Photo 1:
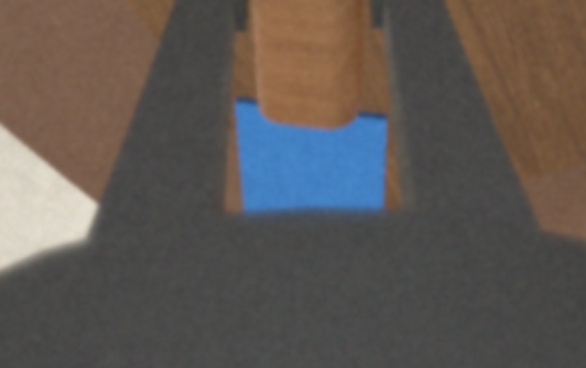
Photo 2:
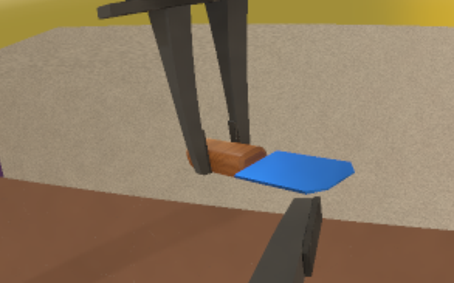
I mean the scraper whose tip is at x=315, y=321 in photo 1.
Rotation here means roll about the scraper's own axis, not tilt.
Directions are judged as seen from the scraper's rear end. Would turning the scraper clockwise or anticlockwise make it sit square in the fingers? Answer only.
anticlockwise
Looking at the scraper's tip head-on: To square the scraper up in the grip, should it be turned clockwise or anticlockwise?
clockwise
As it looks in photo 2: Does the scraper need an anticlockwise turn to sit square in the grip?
no
